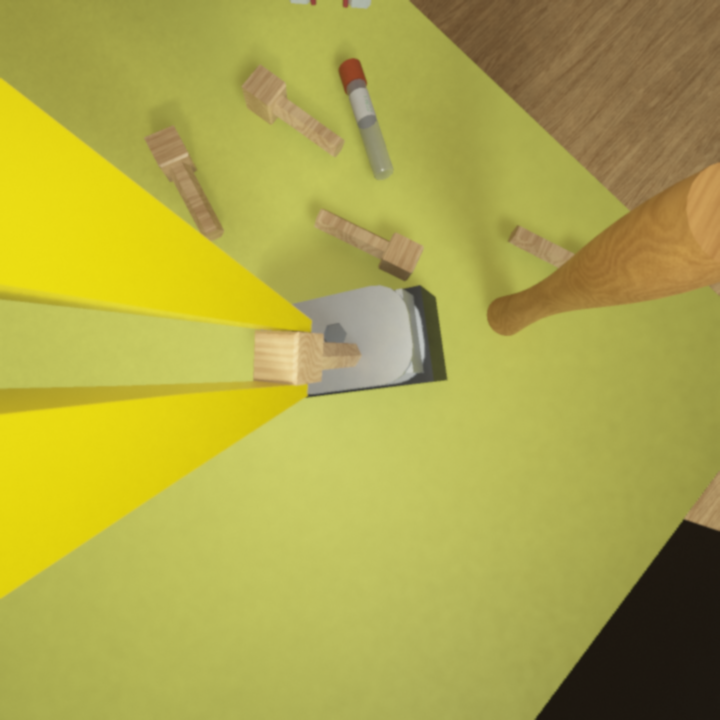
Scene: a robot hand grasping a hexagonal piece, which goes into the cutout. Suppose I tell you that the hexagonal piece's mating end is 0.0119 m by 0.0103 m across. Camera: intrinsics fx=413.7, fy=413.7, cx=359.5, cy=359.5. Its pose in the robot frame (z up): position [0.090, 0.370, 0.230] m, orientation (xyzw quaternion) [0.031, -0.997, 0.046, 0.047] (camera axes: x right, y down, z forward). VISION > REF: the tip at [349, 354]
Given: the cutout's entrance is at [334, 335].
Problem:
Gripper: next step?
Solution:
Tilt the hexagonal piece's back end 2.8 degrees up in the image, pivoting on its tip. Turn it 11.9 degrees counterclockwise, as seen from its back end. Shift the hexagonal piece 8 mm up in the image and 9 mm away from the camera. Then guide it straight in.
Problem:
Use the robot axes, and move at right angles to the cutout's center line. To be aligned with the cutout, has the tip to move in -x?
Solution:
no
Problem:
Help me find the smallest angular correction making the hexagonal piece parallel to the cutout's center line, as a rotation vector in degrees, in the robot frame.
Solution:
[2, 0, -1]
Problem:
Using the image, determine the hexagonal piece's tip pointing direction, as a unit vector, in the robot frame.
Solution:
[-0.46, -0.13, -0.88]
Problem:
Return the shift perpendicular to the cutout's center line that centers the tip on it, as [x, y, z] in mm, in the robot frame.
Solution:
[7.5, -8.6, -3.1]
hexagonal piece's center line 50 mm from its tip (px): [289, 356]
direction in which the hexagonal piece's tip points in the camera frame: [0.38, -0.02, 0.92]
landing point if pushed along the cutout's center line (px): [350, 354]
